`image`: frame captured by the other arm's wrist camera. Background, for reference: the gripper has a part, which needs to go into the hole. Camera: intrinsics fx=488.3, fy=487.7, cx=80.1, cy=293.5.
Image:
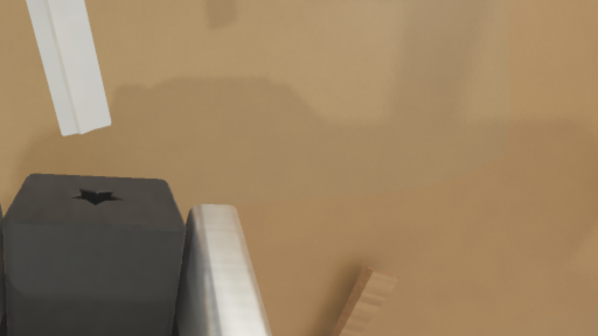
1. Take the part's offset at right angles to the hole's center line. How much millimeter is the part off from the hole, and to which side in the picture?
1.1 mm to the left
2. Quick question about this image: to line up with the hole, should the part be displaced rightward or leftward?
It should be displaced rightward.
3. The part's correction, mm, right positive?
1.1 mm
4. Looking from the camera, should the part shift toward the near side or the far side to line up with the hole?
Far side
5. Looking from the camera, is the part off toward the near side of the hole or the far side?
Near side
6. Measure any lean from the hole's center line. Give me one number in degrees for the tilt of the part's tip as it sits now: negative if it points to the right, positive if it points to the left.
-17°
